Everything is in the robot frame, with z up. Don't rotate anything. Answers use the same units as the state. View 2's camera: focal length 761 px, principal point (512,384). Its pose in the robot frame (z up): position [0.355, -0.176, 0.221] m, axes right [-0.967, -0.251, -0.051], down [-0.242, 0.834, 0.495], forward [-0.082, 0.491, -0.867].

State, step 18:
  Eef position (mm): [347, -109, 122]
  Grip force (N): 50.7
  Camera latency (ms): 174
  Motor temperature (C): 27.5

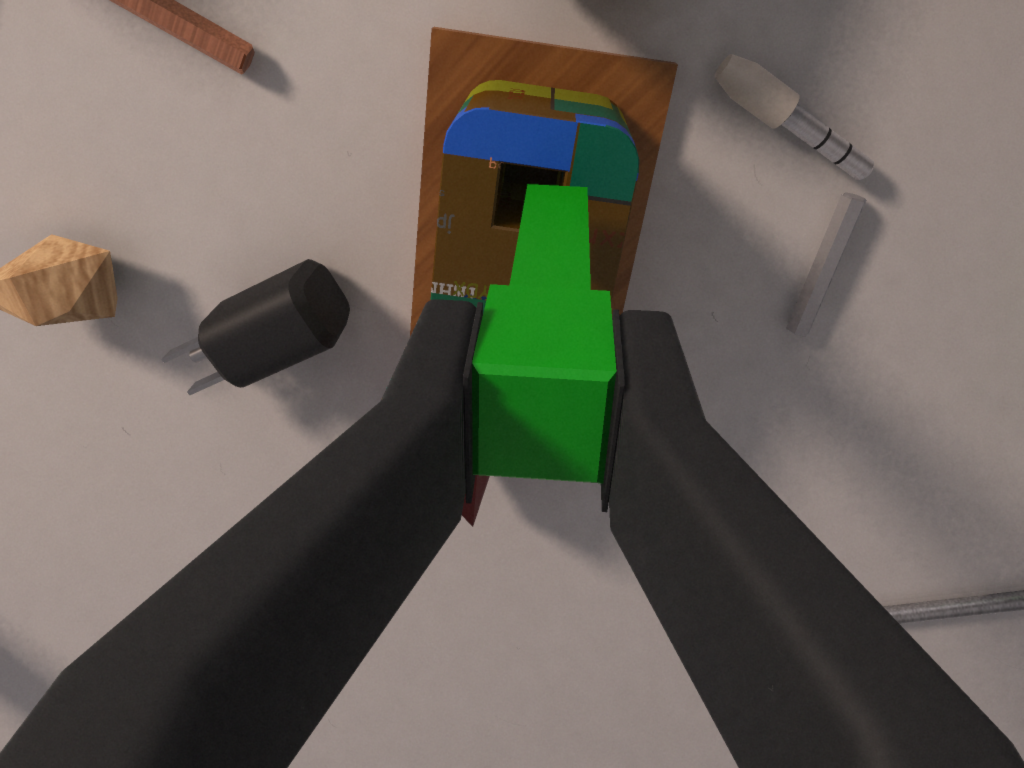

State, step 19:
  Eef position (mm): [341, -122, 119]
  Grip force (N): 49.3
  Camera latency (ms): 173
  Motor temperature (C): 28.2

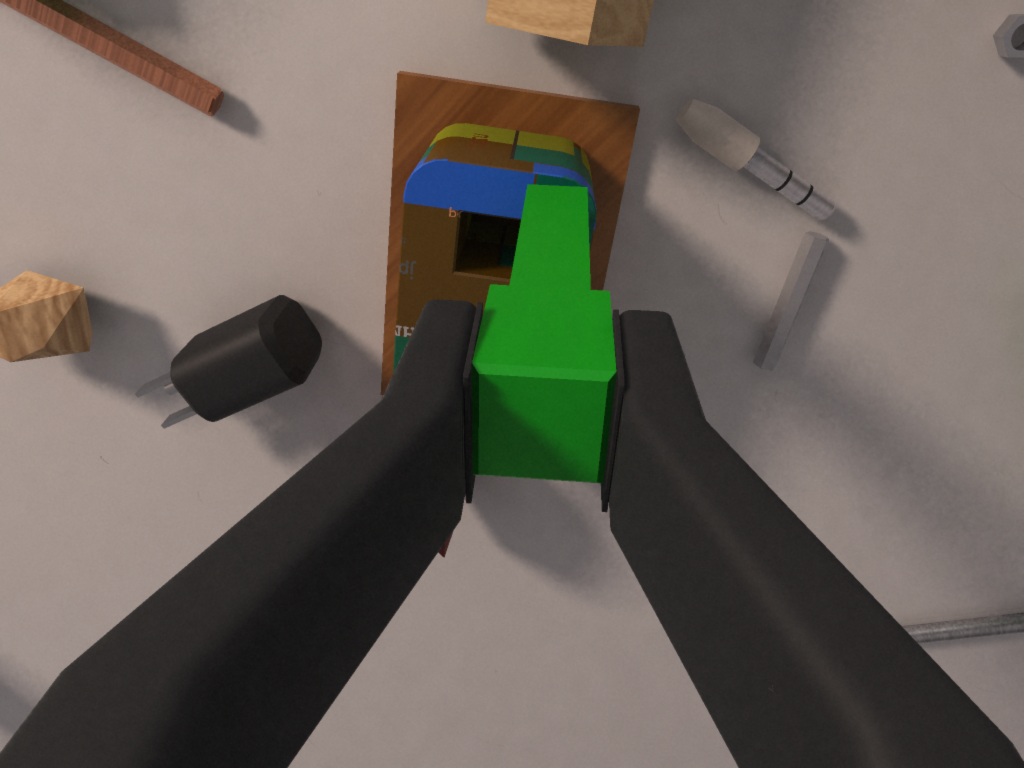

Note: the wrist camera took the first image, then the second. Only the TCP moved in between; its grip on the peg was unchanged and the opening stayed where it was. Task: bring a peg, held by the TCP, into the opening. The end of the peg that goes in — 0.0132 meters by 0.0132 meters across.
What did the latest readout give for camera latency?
173 ms
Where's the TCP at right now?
[341, -122, 119]
